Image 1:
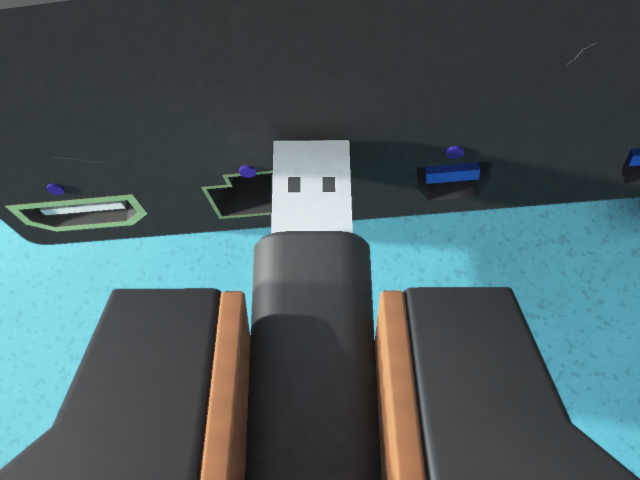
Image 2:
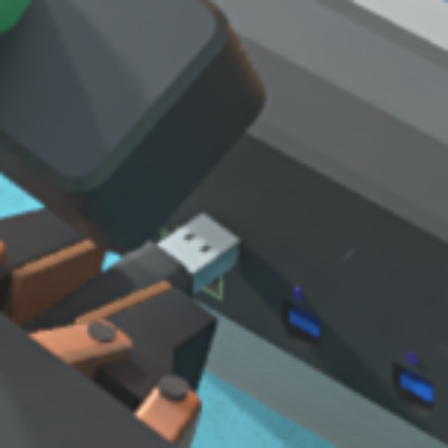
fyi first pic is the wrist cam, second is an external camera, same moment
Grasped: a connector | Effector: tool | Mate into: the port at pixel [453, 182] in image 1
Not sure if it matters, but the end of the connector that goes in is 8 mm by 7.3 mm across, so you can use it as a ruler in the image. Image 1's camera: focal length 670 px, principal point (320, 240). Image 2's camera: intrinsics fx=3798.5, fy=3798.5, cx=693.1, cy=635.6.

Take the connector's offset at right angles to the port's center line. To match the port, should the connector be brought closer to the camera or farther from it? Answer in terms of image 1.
Farther
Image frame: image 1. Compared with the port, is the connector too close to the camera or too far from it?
Too close
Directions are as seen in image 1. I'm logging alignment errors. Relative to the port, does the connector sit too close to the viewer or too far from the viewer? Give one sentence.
It sits too close to the viewer.
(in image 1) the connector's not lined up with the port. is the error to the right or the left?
to the left
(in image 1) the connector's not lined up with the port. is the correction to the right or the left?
to the right
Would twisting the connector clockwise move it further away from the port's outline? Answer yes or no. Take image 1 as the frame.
Yes
